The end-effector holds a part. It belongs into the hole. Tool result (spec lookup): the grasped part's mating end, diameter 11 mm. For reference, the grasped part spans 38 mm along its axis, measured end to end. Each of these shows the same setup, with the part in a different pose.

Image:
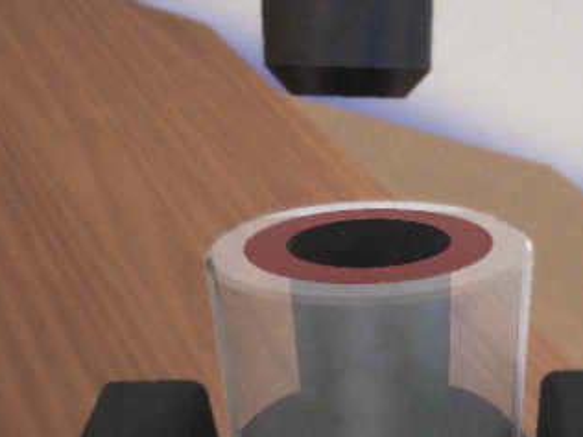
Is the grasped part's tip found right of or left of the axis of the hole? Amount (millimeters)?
left, 0.9 mm
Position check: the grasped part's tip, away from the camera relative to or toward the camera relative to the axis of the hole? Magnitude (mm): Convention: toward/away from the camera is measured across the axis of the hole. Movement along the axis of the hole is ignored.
away, 3.8 mm
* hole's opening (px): (368, 242)

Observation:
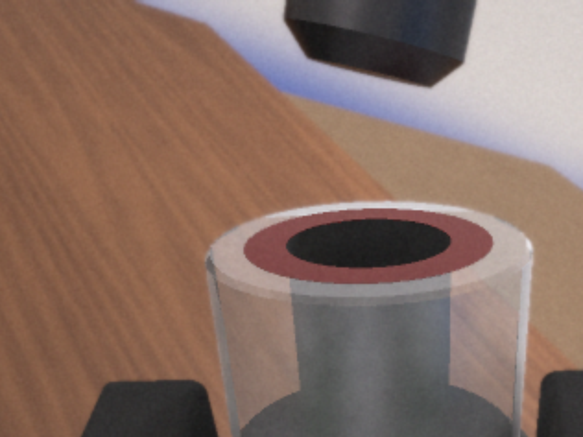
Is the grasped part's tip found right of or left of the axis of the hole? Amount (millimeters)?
right, 0.5 mm
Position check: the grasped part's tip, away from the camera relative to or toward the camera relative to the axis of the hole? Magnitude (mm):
toward, 1.4 mm
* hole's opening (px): (368, 242)

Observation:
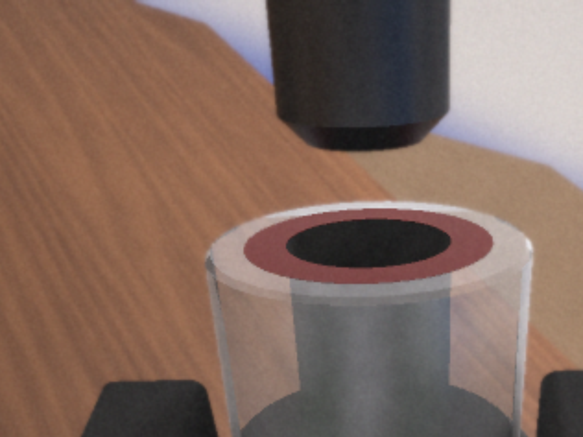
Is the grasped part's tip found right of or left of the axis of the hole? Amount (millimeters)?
0.0 mm
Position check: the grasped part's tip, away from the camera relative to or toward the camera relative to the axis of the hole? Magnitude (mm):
0.0 mm
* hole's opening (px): (368, 242)

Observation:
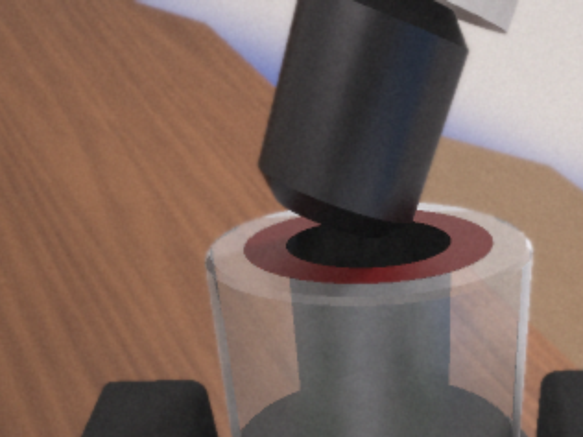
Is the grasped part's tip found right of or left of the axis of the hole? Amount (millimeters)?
left, 2.6 mm
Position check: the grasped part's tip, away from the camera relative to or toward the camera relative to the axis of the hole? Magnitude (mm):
away, 1.0 mm
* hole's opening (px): (368, 242)

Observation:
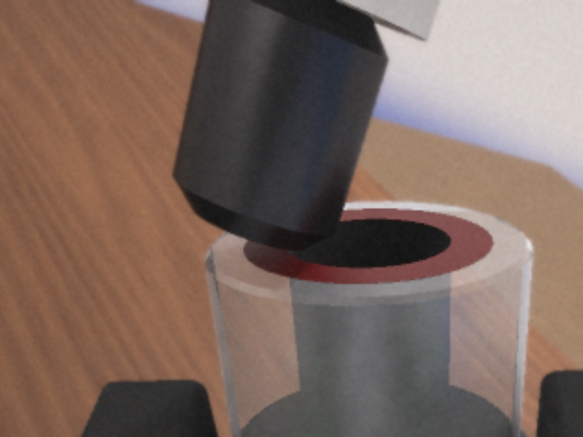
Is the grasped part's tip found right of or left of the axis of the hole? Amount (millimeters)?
left, 7.9 mm
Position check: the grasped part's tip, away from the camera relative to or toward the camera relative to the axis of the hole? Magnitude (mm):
toward, 0.8 mm
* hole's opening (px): (368, 242)

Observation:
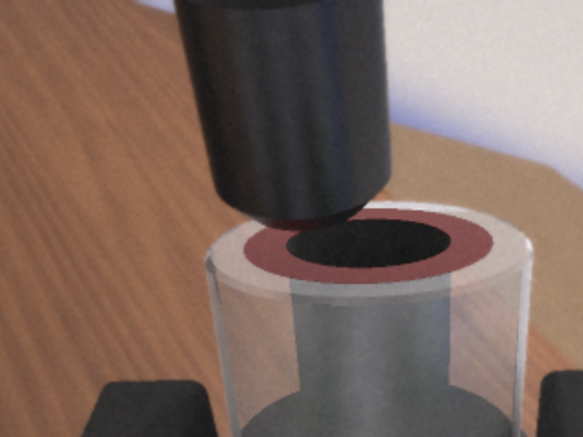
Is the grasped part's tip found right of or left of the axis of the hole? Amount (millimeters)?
left, 3.9 mm
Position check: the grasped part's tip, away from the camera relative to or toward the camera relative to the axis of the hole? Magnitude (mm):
toward, 3.6 mm
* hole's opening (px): (368, 242)

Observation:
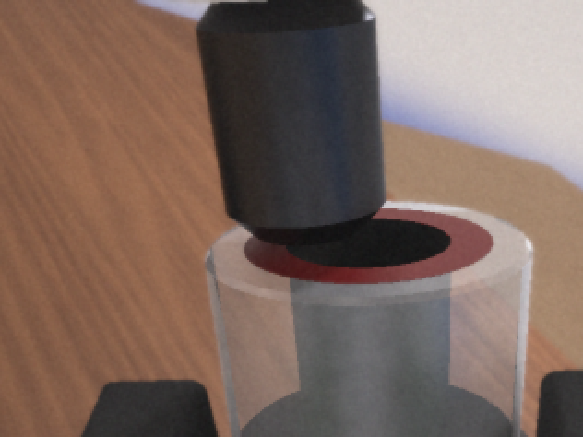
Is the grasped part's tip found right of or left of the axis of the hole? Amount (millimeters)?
left, 4.1 mm
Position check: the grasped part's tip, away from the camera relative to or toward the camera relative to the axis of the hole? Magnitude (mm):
away, 1.3 mm
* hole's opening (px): (368, 242)

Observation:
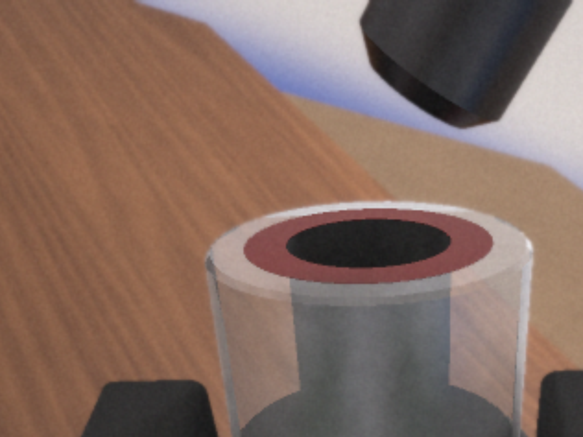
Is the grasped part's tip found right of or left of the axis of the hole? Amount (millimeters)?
right, 3.7 mm
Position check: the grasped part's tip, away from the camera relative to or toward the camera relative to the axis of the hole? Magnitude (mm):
away, 4.0 mm
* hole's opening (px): (368, 242)
